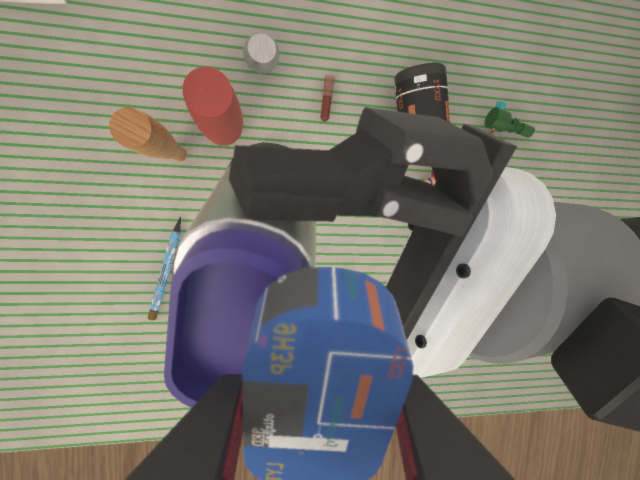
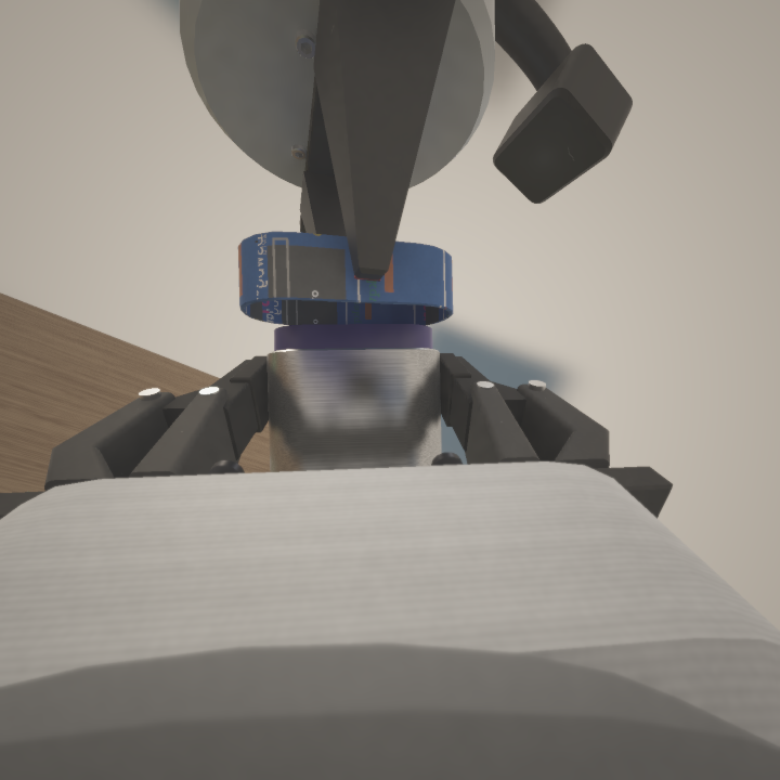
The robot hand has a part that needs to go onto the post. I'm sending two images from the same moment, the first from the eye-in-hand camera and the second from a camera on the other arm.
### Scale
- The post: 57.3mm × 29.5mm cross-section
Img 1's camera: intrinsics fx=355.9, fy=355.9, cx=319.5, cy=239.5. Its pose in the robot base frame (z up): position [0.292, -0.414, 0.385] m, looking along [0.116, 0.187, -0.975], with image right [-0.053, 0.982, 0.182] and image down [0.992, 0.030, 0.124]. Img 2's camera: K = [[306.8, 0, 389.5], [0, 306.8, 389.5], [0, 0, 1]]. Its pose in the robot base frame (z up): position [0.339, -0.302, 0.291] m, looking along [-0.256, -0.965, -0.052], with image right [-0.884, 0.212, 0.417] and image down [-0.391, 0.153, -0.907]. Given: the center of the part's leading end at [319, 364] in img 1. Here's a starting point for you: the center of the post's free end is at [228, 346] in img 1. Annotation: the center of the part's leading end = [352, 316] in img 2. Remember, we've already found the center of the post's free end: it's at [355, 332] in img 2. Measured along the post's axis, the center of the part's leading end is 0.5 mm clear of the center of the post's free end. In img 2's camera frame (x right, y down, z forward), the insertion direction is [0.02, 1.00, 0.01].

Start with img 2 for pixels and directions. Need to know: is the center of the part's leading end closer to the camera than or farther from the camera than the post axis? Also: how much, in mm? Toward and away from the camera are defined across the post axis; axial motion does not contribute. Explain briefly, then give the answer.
Img 2: leading end at [352, 316], post at [355, 332]
Img 1: leading end at [319, 364], post at [228, 346]
Let g be the gap along the axis, d the offset away from img 2's camera, and s the offset to the right in img 2
s ≈ -0.7 mm
In img 2 it looks 4.6 mm out along the axis: 0.98 g - 0.17 d = 4.6
In img 1 it looks 23.1 mm across the axis (right is positive): -1.0 d - 0.1 s = 23.1
Solving: g = 0.7 mm, d = -23.0 mm
So: 23.0 mm closer
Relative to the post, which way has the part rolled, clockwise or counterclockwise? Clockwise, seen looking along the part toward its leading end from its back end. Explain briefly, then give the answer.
Across its leading end, its midline runs from [242, 313] to [447, 319]
Matched to the post, that would run from [248, 317] to [452, 315]
So it's rolled about 10° counterclockwise
So: Counterclockwise
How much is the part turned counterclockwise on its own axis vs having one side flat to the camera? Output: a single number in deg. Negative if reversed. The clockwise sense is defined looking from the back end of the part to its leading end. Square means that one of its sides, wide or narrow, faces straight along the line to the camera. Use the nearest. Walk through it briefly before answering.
Across its leading end, its midline runs from [242, 313] to [447, 319]
Square to the camera, that would run from [246, 316] to [451, 316]
So it's rolled about 7° counterclockwise
So: +7
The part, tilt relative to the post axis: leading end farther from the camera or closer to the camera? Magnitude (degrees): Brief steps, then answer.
Leading end at [352, 316]
10 mm back along its center line: [351, 282]
If it were straight, that would be at [351, 282]
The difference has a component of 0.0 px closer to the camera
At about 1.13 px/mm, that's 0.0 / 1.13 = 0.0 mm
Its back end leans asin(0.0 / 10) = 0° that way
So: 0 degrees
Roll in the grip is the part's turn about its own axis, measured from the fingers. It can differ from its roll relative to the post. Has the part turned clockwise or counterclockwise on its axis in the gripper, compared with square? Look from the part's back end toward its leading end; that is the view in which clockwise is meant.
Clockwise
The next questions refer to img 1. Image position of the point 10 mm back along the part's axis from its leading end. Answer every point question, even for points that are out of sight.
[319, 399]
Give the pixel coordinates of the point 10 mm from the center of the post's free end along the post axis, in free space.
[218, 381]
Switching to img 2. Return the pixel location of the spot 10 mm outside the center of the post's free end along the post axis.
[354, 305]
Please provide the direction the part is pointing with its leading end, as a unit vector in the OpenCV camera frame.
[0.02, 1.00, 0.01]
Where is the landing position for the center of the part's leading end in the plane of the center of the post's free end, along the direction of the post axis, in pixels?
[352, 318]
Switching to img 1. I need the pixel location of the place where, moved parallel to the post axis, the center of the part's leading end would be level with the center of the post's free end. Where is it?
[319, 362]
